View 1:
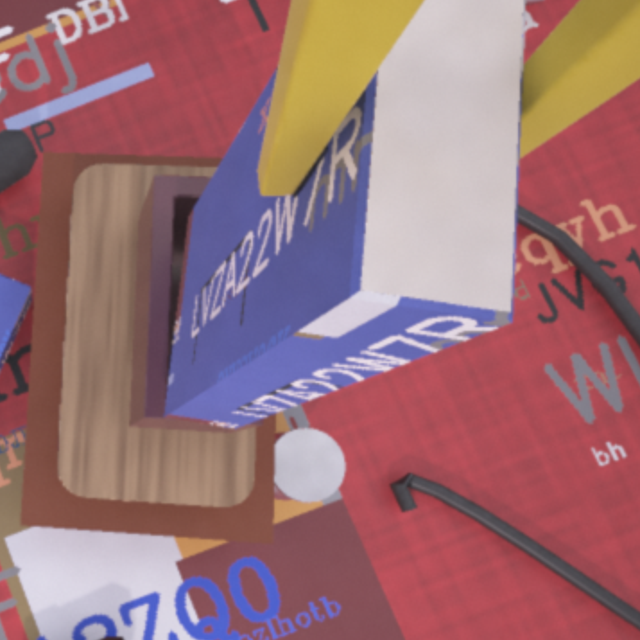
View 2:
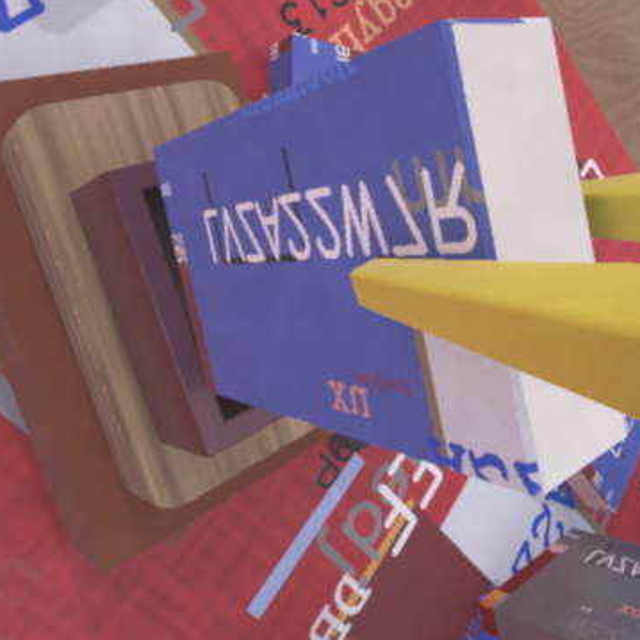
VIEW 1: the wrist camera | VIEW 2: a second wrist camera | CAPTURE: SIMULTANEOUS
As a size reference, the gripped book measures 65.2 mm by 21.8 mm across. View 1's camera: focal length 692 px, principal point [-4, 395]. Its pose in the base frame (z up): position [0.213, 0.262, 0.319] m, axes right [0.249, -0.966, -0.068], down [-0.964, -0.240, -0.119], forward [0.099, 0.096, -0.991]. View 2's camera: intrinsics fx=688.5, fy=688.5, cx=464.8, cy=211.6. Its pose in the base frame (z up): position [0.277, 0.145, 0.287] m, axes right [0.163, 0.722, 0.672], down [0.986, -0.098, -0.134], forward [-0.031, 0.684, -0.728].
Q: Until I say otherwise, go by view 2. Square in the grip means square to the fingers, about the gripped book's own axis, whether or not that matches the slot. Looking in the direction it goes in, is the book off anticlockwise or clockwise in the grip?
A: clockwise
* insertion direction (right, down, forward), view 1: [0.07, 0.12, 0.99]
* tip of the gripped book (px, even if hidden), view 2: [218, 261]
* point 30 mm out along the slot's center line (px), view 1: [232, 267]
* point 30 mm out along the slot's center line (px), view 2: [274, 286]
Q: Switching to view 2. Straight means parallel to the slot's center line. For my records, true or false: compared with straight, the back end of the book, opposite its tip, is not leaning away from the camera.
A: True
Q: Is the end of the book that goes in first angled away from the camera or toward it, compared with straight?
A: away
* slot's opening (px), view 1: [207, 296]
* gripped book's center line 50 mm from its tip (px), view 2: [308, 257]
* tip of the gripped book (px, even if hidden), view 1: [210, 320]
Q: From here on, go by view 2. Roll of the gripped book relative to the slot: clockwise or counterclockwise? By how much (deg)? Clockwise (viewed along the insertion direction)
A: clockwise, 5°
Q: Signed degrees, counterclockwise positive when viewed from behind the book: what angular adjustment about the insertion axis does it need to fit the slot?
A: +5
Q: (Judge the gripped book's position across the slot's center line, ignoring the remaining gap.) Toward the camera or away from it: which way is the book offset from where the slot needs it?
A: Toward
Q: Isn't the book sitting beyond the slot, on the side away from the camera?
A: No
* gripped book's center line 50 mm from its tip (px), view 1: [269, 263]
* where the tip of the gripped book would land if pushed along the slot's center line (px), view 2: [212, 262]
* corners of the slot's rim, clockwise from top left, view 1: [175, 195], [246, 198], [240, 400], [167, 396]
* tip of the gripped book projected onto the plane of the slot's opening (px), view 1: [207, 323]
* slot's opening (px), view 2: [224, 292]
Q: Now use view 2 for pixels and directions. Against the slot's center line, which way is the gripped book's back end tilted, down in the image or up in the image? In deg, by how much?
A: down, 3°
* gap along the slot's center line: 0.004 m
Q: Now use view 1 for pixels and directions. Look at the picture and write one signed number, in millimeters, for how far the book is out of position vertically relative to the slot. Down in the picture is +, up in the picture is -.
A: +9 mm
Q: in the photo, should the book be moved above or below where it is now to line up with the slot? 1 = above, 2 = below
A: 1
